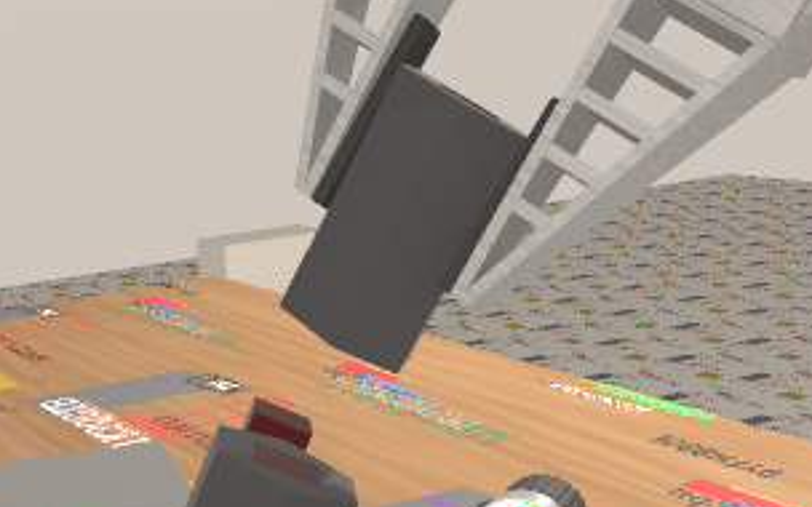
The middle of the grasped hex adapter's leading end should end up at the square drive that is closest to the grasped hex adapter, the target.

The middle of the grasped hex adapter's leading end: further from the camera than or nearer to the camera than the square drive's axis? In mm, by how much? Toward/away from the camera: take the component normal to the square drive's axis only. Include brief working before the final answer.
Leading end at (344, 335), square drive at (283, 415)
Gap along the axis ≈ 13.9 mm
Pushed straight on, it lands at (308, 417)
Its miss has a component of 9.1 px further from the camera
Scale that way ≈ 1.48 px/mm
Offset = 9.1 / 1.48 = 6.1 mm
So: 6.1 mm further
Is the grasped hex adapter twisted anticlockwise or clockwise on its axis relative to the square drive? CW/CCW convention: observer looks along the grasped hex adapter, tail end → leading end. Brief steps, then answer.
Across its leading end, its midline runs from (286, 301) to (401, 368)
Matched to the square drive, that would run from (285, 304) to (402, 365)
So it's rolled about 13° clockwise
So: clockwise
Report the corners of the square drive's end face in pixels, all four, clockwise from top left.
(254, 395), (310, 419), (312, 435), (254, 411)
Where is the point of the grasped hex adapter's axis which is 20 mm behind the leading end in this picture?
(407, 215)
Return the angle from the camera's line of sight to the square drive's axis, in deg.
77
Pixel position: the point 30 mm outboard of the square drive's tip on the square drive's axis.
(363, 228)
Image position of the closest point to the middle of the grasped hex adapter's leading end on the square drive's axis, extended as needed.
(319, 331)
